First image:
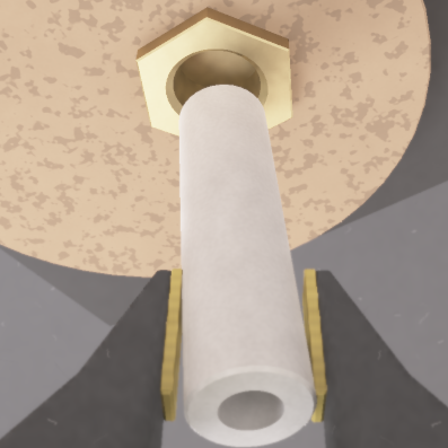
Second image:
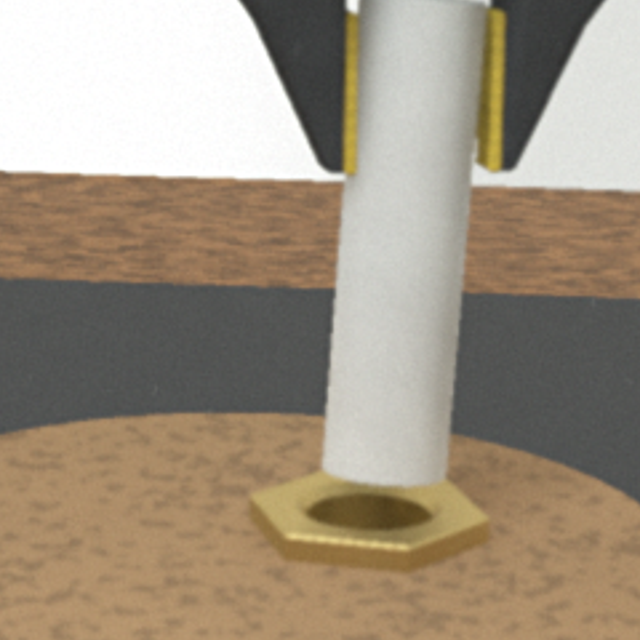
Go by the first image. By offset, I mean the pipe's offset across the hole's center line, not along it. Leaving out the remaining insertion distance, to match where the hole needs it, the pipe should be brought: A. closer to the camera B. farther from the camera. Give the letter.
A

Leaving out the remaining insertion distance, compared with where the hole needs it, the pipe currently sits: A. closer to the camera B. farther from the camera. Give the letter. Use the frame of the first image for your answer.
B

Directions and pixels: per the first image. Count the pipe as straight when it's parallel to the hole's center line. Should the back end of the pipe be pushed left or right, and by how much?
Left, 4°

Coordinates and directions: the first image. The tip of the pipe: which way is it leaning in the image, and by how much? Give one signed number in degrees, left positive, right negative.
4°

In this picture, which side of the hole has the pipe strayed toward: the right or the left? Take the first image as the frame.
It has strayed toward the right.

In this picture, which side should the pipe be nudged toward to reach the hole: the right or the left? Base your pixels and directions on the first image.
It should be nudged toward the left.

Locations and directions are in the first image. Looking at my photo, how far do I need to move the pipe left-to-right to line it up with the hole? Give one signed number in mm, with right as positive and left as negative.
-1.5 mm

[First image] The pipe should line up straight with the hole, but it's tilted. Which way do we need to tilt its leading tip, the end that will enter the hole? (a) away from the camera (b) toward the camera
b

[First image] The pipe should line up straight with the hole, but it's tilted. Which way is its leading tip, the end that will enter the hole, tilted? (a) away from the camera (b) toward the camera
a
